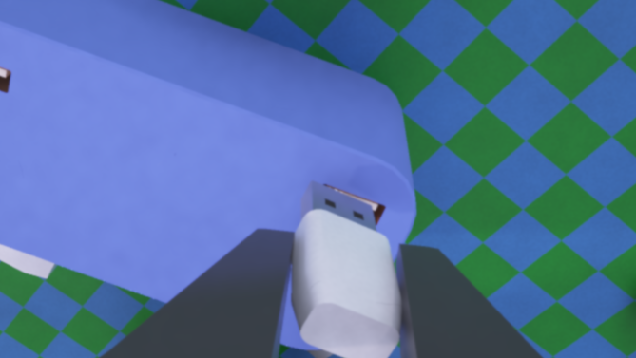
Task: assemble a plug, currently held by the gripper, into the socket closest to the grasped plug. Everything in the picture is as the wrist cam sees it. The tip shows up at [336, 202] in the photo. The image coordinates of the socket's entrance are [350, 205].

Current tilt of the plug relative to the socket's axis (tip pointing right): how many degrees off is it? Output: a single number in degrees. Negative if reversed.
-5
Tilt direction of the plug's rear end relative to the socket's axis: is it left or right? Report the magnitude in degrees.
right, 5°
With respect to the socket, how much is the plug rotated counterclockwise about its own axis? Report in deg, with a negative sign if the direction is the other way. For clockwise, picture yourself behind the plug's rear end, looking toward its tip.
-6
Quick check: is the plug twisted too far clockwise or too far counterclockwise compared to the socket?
clockwise
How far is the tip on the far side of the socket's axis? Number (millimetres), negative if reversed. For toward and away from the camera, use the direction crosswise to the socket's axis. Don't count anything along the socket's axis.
-2.4
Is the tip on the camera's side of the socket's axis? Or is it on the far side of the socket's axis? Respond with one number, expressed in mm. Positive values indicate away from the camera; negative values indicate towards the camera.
-2.4
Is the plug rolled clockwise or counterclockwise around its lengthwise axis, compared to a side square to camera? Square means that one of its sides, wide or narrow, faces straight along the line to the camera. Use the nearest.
clockwise
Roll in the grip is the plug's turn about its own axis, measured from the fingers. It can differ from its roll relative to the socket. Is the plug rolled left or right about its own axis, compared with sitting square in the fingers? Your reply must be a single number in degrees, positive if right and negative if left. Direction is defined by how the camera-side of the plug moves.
22
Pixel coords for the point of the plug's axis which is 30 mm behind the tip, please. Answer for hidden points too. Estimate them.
[348, 318]
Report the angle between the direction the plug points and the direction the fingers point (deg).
5°
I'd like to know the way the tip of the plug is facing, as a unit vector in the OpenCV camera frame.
[0.04, -0.40, 0.92]
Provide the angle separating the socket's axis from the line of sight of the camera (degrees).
32°
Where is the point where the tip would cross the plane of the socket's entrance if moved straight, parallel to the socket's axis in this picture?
[337, 192]
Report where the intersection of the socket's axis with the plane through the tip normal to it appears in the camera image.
[349, 214]
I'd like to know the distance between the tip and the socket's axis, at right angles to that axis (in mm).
3.5 mm
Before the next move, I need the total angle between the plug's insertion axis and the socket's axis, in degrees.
5°
